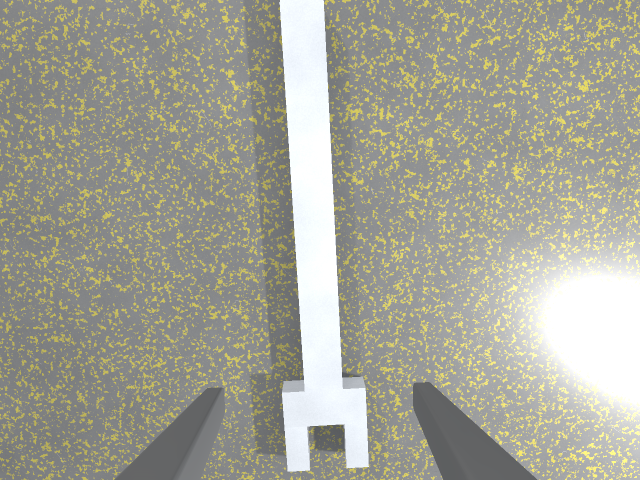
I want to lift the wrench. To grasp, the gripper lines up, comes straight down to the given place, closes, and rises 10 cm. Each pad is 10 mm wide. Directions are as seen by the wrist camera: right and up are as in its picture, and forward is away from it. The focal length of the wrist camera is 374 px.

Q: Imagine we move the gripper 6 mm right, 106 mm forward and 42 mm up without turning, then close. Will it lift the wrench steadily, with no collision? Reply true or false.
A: true
